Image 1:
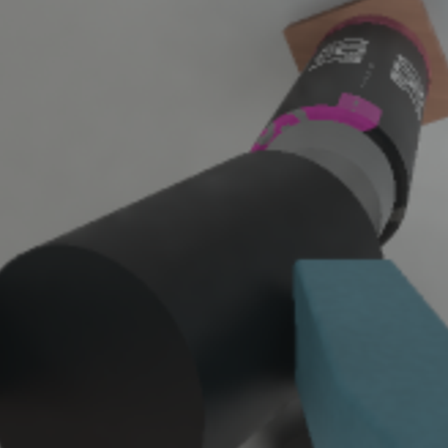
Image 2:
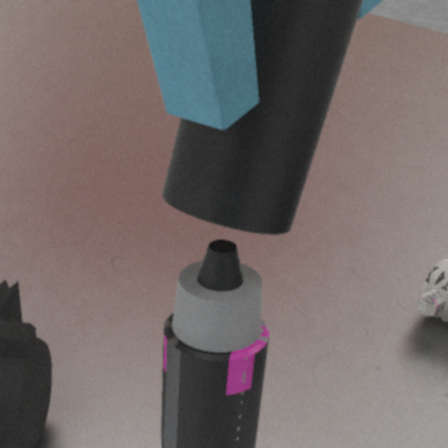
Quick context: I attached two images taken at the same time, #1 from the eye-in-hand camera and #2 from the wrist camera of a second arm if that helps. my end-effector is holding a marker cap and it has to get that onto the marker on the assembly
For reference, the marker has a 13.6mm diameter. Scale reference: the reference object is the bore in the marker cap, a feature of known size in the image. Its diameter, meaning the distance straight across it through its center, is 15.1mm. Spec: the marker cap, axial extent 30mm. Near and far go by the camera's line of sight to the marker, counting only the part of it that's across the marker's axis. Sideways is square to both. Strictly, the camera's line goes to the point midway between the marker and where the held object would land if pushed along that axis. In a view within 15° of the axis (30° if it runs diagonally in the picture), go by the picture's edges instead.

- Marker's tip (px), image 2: (222, 246)
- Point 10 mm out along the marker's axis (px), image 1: (290, 271)
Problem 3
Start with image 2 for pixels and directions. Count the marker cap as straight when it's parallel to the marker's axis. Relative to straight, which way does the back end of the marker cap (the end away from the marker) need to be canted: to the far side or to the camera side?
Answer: Camera side
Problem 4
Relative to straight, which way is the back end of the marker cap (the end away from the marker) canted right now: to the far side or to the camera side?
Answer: Far side
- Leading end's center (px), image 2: (225, 212)
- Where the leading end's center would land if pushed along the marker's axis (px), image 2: (223, 240)
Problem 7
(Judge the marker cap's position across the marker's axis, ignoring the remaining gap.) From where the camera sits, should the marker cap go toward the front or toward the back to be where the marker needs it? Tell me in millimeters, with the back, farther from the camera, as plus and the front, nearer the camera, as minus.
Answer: -1.8 mm
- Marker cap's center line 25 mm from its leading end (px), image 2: (278, 22)
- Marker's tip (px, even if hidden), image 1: (306, 231)
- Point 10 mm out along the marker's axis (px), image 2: (227, 179)
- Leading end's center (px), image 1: (282, 257)
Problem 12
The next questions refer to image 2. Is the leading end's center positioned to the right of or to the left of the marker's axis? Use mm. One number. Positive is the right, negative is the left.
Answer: +0.1
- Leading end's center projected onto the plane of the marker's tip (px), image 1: (289, 241)
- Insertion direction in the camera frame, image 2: [-0.02, 0.80, 0.60]
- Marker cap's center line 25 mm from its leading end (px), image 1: (121, 359)
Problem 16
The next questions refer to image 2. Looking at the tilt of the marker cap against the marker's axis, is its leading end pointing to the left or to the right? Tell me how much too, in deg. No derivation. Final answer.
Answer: Left, 11°
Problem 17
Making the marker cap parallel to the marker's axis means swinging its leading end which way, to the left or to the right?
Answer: Right
